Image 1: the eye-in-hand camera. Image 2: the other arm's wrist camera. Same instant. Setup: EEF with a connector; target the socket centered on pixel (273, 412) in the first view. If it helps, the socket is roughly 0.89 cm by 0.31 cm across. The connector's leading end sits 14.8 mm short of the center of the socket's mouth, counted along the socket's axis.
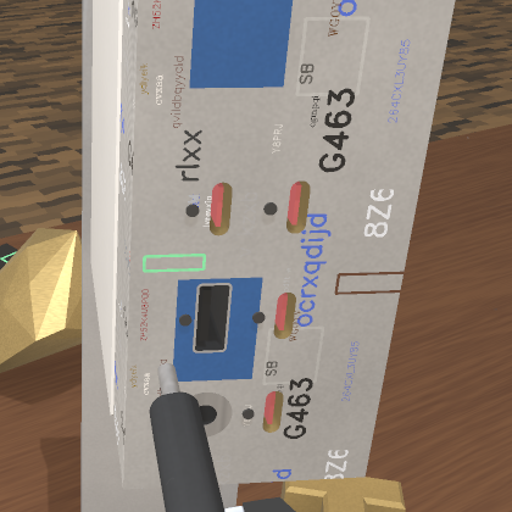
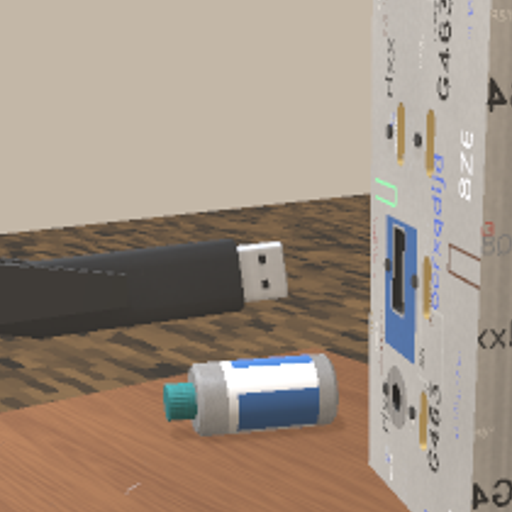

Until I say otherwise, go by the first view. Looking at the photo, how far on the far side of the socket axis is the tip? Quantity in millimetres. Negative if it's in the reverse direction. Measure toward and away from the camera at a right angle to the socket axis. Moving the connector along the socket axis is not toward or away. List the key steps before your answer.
The first view: tip at [168, 384], socket at [273, 412]
The second view: tip at [284, 268], socket at [423, 421]
Let g be the gap along the axis, d the offset away from the first view's camera, and s the offset to the right in the first view
s ≈ -14.1 mm
In the first view it looks -8.4 mm out along the axis: 0.68 g + 0.73 d + 0.05 s = -8.4
In the second view it looks 18.5 mm out along the axis: 0.94 g + 0.01 d - 0.33 s = 18.5
Solving: g = 15.0 mm, d = -24.5 mm
Final answer: -24.5
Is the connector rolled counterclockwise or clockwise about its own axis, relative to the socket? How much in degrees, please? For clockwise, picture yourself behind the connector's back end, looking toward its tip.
9° counterclockwise
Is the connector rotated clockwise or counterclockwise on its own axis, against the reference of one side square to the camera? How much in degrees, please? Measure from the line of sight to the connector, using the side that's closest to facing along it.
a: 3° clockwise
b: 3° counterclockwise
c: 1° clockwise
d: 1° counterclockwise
a
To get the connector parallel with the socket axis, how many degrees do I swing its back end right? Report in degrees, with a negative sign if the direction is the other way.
2
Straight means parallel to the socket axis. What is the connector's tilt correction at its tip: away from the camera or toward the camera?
The tip needs 4° away from the camera.
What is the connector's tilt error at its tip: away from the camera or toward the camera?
The tip is off by 4° toward the camera.
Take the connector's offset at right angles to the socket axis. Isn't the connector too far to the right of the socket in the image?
No
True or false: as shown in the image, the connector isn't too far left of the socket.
False
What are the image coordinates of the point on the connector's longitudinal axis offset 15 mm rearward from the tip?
[184, 466]
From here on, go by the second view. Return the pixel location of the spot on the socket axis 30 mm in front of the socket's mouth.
[213, 441]
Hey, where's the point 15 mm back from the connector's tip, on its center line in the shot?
[183, 281]
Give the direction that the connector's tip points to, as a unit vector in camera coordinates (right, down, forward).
[0.94, -0.17, 0.30]
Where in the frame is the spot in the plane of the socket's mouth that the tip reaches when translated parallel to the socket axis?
[378, 264]
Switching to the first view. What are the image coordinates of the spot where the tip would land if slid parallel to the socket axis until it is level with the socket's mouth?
[154, 324]
